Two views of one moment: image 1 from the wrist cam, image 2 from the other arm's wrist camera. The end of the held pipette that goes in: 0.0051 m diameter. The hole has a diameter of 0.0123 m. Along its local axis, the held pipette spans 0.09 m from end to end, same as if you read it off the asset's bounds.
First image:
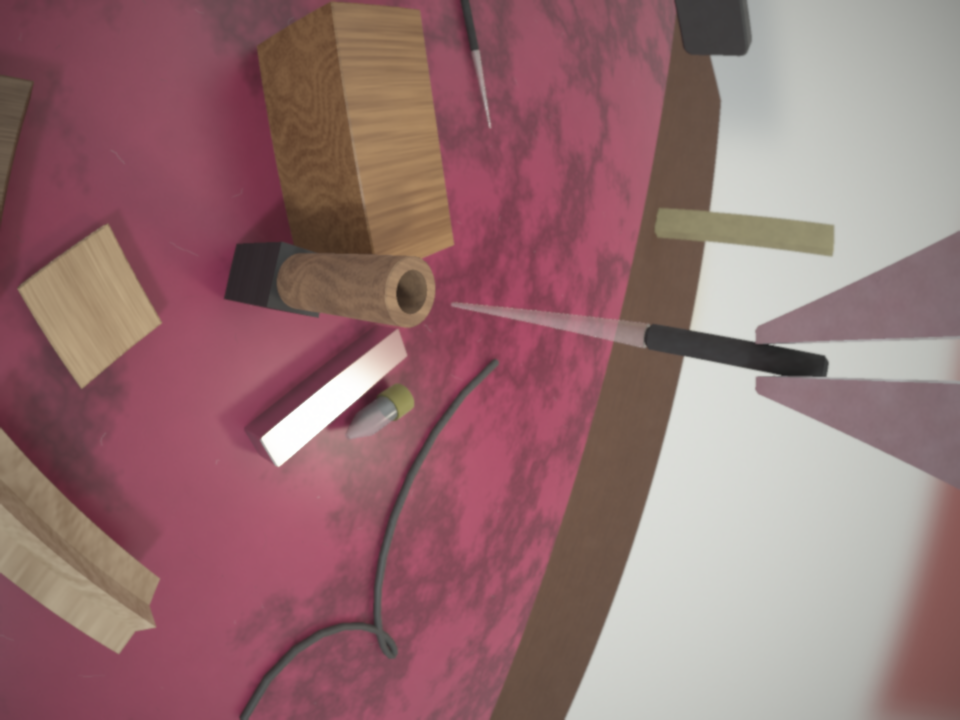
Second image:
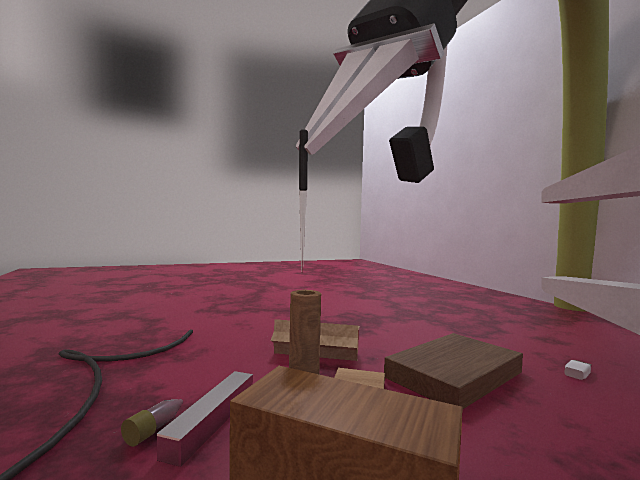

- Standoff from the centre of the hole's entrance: 13.1 mm

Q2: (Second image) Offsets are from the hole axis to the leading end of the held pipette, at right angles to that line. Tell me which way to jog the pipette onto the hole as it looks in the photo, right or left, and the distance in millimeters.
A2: Right, 2.7 millimeters

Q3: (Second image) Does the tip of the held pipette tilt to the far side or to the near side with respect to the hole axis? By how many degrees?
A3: 0.8 deg to the near side
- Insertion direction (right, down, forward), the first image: [-0.80, -0.17, 0.57]
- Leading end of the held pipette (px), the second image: [302, 272]
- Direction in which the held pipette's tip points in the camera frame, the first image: [-0.80, -0.18, 0.57]
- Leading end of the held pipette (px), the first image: [452, 304]
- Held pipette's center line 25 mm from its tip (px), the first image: [536, 317]
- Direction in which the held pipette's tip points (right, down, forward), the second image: [-0.01, 1.00, 0.05]
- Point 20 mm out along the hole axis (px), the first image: [470, 298]
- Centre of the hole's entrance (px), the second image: [305, 292]
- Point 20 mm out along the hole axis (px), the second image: [306, 261]

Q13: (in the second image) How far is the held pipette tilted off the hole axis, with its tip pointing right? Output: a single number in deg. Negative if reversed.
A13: 0.6

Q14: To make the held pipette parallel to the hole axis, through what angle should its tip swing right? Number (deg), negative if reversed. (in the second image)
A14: -0.6
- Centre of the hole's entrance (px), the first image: [412, 292]
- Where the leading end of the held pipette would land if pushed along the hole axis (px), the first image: [415, 299]
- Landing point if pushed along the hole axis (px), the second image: [301, 292]
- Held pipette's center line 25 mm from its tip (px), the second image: [302, 233]
